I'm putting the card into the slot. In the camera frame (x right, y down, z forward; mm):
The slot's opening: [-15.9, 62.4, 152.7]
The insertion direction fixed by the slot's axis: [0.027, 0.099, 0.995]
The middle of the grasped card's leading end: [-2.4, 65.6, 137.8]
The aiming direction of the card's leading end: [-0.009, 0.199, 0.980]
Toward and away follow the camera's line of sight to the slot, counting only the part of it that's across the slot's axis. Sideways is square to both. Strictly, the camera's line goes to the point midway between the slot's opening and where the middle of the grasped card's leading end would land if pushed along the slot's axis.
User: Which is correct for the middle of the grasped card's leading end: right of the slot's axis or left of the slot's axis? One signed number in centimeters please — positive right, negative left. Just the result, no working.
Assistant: 1.46
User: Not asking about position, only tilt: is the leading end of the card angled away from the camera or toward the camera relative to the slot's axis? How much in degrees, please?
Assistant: away, 6.1°
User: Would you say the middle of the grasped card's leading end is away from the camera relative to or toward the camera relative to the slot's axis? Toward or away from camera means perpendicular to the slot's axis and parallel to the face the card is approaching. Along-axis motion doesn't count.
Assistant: away
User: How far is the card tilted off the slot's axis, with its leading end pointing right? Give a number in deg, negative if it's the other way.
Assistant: -0.5
